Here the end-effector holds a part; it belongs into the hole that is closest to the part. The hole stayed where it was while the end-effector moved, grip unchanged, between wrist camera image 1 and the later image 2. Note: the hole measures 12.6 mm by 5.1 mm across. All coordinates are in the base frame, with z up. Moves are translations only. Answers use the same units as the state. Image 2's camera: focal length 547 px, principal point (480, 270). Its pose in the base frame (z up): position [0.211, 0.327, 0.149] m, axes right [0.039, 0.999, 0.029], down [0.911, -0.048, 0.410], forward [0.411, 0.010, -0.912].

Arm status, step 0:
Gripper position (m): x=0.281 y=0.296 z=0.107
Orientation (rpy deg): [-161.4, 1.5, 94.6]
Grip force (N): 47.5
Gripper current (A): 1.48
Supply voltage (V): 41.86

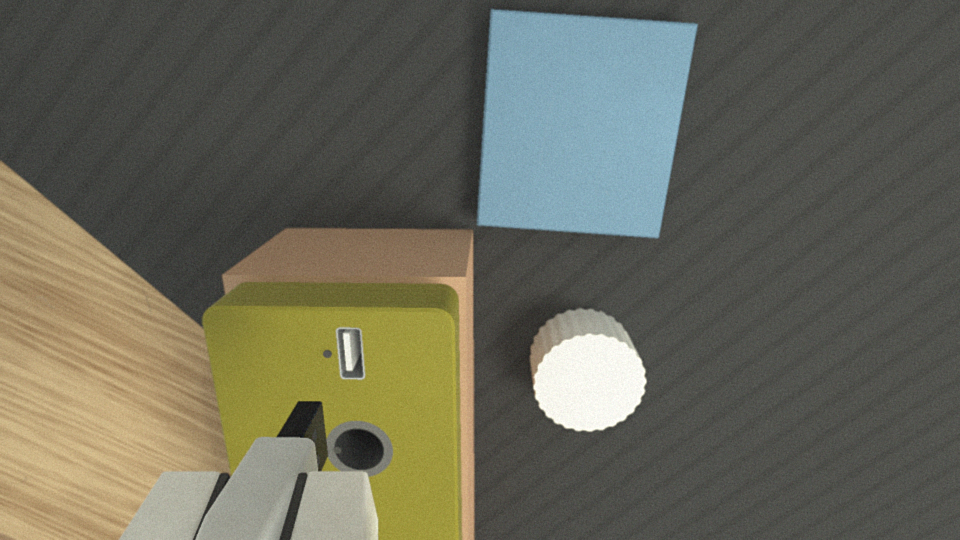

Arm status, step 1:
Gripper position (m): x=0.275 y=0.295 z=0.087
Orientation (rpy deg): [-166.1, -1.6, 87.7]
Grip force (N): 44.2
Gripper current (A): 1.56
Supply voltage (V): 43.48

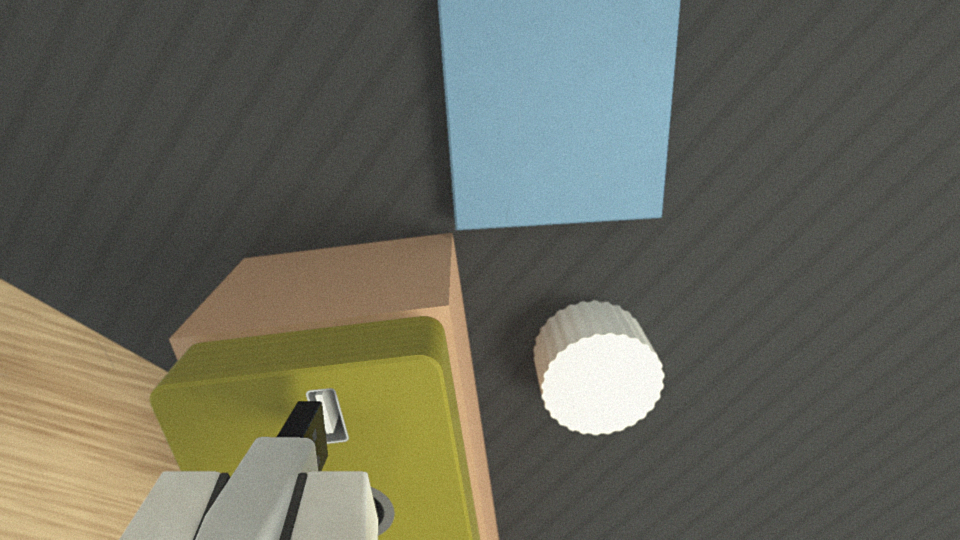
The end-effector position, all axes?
x=0.275 y=0.295 z=0.087
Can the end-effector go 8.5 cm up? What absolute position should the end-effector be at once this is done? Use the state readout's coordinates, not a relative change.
x=0.275 y=0.295 z=0.172
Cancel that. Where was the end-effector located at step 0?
x=0.281 y=0.296 z=0.107
